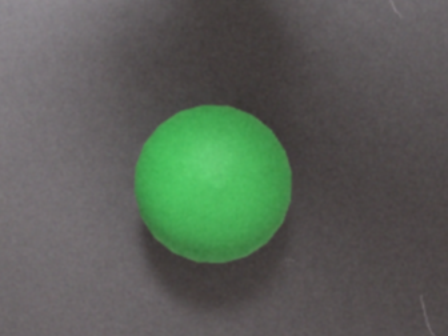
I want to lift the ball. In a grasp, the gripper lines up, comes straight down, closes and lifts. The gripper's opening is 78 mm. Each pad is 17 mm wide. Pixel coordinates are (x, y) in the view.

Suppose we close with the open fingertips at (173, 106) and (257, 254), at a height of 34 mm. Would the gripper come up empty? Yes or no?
No
